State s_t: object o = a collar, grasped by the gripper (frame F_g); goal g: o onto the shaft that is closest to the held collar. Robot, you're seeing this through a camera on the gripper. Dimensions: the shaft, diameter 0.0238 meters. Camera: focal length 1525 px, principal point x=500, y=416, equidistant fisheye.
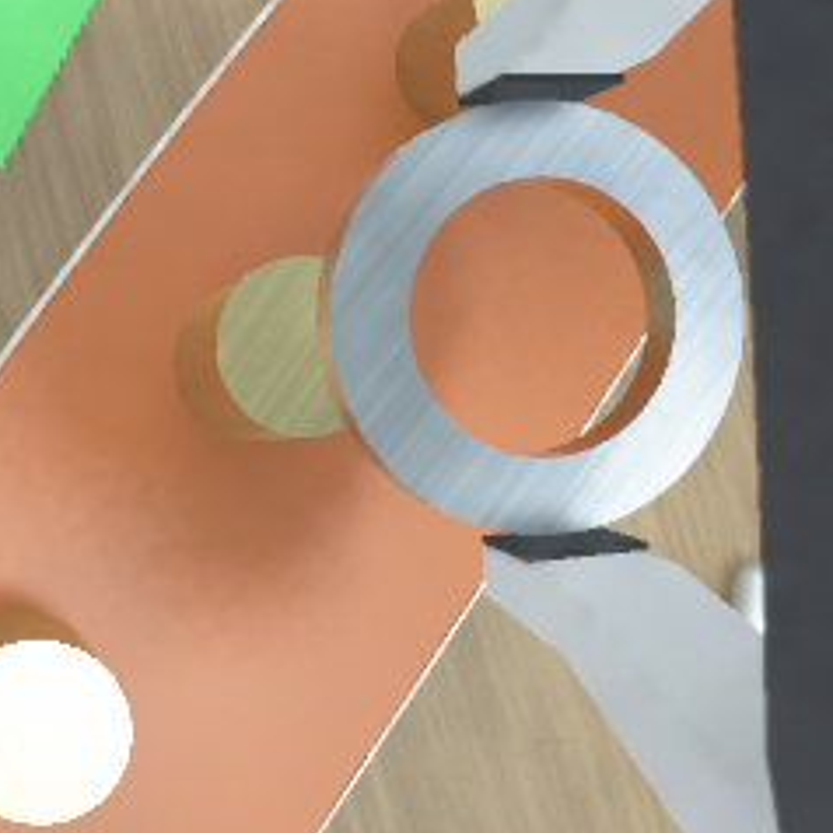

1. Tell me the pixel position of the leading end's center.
x=521, y=318
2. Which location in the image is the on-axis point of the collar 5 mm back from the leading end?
x=535, y=317
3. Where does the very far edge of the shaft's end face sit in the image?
x=389, y=324
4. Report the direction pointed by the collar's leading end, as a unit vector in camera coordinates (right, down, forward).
[-0.30, -0.05, 0.95]
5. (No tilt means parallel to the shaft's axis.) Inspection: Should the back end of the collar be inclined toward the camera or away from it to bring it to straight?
The back end should be inclined 4° away from the camera.
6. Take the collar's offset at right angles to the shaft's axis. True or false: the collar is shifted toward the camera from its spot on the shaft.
False
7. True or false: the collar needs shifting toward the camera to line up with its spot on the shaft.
True
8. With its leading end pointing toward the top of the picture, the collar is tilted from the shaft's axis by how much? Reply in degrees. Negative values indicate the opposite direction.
3
